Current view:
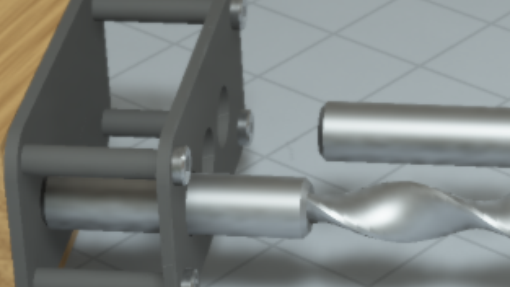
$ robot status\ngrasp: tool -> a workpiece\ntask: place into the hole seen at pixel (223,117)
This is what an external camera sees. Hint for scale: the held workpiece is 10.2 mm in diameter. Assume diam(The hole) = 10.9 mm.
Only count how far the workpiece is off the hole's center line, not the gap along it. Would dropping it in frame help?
No
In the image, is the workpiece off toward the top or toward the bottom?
Bottom
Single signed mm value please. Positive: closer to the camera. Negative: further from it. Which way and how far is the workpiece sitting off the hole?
10
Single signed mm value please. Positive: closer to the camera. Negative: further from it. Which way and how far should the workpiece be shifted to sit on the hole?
-10
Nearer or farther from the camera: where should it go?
farther
